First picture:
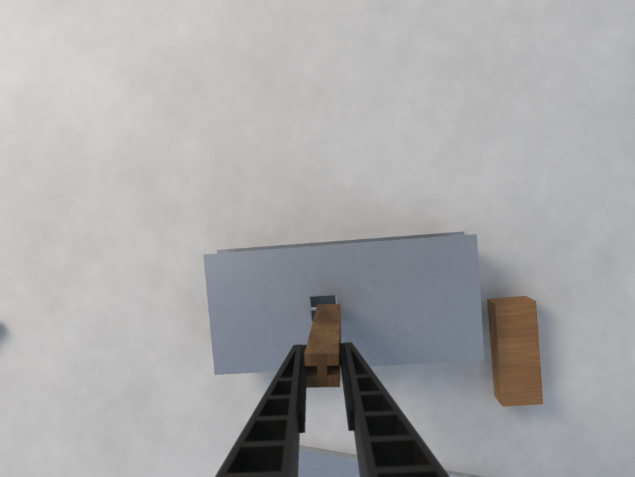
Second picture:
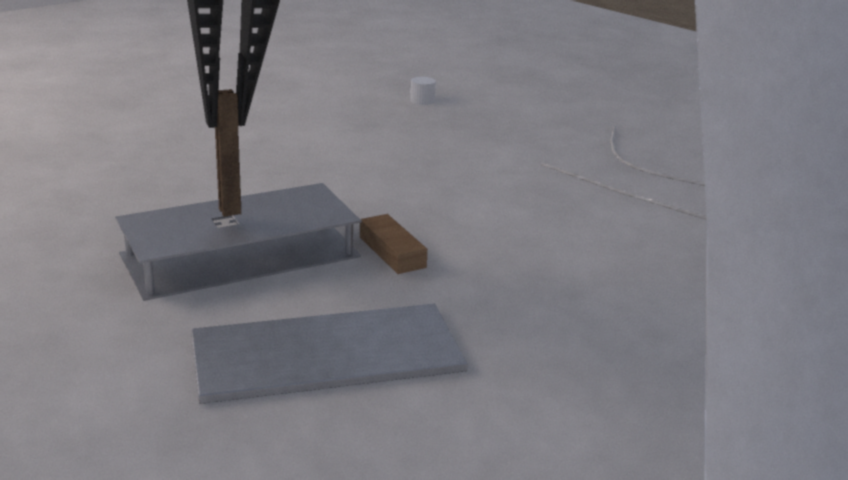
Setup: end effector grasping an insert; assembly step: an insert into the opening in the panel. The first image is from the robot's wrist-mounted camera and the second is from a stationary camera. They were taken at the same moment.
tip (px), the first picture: (329, 315)
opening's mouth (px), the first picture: (323, 308)
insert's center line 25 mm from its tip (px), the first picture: (327, 329)
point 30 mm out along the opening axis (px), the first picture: (320, 324)
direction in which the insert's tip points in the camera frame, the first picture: [0.06, -0.06, 1.00]
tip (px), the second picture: (230, 211)
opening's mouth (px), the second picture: (225, 221)
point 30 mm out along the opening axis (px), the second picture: (222, 174)
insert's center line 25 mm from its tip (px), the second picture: (228, 172)
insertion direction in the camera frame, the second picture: [-0.04, 0.89, 0.45]
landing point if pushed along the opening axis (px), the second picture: (230, 221)
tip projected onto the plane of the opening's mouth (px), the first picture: (329, 312)

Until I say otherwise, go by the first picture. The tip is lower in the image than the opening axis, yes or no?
yes

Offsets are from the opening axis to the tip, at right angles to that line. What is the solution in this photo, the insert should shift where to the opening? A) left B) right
A

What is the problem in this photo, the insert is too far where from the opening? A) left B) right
B

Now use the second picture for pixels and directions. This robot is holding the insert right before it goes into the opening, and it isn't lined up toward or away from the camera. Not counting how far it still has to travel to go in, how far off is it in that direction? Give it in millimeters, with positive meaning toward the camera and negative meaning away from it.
+1.1 mm

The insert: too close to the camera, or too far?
Too close
